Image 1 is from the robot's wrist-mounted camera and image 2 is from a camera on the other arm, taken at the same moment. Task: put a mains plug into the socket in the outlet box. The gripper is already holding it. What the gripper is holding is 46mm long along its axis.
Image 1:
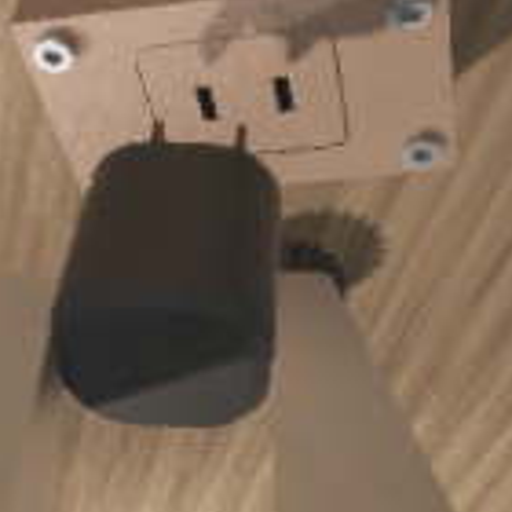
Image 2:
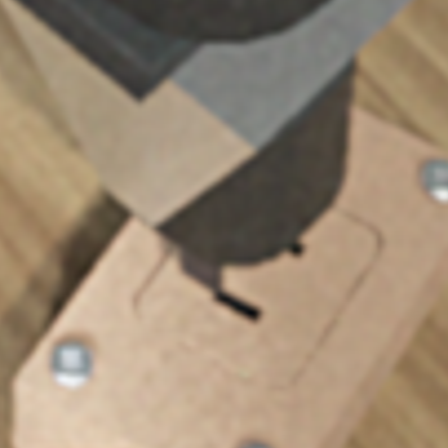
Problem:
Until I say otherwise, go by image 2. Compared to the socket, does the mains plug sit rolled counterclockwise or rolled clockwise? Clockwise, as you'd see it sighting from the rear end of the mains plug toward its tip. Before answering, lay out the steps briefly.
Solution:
Across its tip, its midline runs from (213, 240) to (249, 264)
Matched to the socket, that would run from (211, 242) to (251, 261)
So it's rolled about 9° clockwise
Final answer: Clockwise

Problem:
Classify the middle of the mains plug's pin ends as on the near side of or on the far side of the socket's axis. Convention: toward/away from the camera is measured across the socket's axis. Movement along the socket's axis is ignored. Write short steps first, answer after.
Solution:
Image 2: tip at (231, 252), socket at (259, 272)
Image 1: tip at (201, 137), socket at (244, 99)
Let g be the gap along the axis, d the offset away from image 2's camera, and s the offset to the right in image 2
s ≈ -4.3 mm
In image 2 it looks 2.0 mm out along the axis: 0.54 g + 0.84 d + 0.01 s = 2.0
In image 1 it looks 6.3 mm out along the axis: 0.65 g - 0.42 d + 0.63 s = 6.3
Solving: g = 10.9 mm, d = -4.6 mm
Final answer: Near side

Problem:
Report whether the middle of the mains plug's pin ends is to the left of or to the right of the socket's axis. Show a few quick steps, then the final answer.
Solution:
Tip at (231, 252), socket at (259, 272)
Gap along the axis ≈ 11.0 mm
Pushed straight in, it lands at (223, 294)
Its miss has a component of 30.9 px left
Scale that way ≈ 7.12 px/mm
Offset = 30.9 / 7.12 = 4.3 mm
Final answer: Left

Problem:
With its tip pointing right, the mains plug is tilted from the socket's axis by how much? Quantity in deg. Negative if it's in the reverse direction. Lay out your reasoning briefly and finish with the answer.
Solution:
Tip at (231, 252)
10 mm back along its center line: (231, 209)
If it were straight, that would be at (238, 211)
The difference has a component of 7.1 px left
At about 7.55 px/mm, that's 7.1 / 7.55 = 0.9 mm
Its rear end leans asin(0.9 / 10) = 5° that way, so its tip points right
Final answer: +5

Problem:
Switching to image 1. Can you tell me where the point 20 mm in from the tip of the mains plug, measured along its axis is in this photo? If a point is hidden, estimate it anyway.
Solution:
(185, 226)

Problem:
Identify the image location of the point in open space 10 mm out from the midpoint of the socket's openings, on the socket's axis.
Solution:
(241, 141)

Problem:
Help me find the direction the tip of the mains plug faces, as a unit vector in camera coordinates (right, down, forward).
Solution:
[0.07, -0.67, 0.73]

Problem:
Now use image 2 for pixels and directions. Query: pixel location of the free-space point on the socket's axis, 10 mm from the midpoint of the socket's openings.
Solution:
(267, 234)

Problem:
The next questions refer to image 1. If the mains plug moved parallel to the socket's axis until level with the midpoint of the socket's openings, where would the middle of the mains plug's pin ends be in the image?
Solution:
(206, 91)
